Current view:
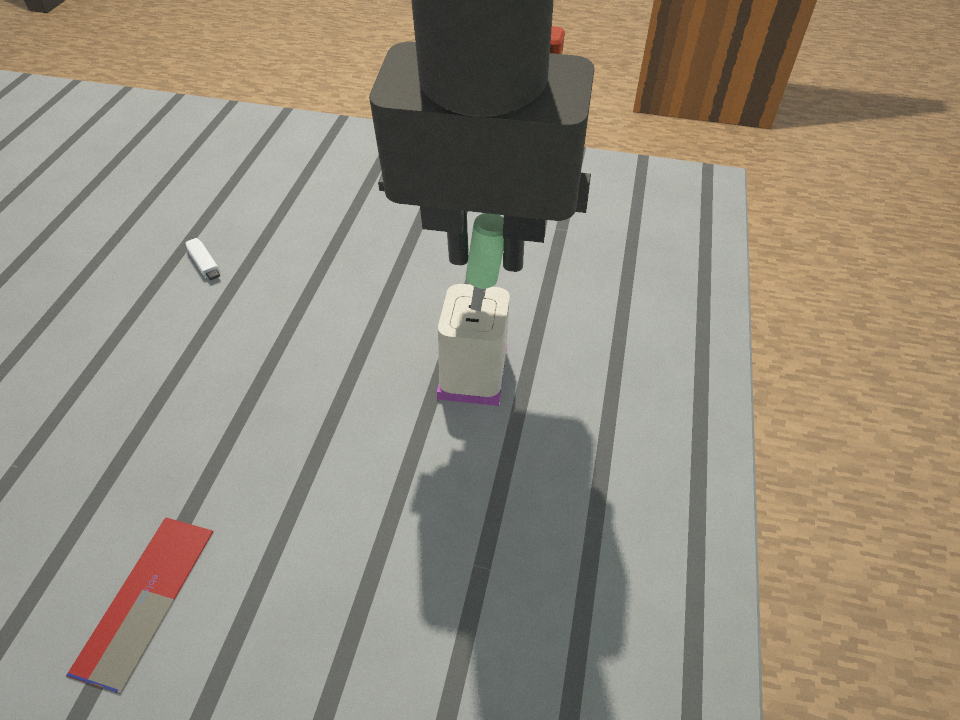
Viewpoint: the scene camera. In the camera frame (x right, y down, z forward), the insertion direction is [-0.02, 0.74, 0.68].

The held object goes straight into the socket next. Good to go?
Not yet. Swing the held object's tail end 6° left, pivoting on its tip. Turn it 3° counterclockwise, as seen from its tail end. Shift the held object 2.1 mm left. Then push it straight in.
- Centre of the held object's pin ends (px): (477, 303)
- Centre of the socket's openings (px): (473, 313)
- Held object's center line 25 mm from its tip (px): (483, 269)
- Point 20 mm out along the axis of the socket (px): (474, 286)
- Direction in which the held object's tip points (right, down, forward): [-0.14, 0.72, 0.68]
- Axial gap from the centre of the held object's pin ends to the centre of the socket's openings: 7.9 mm
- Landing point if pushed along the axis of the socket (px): (477, 313)
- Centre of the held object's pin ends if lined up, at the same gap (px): (473, 303)
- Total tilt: 6°
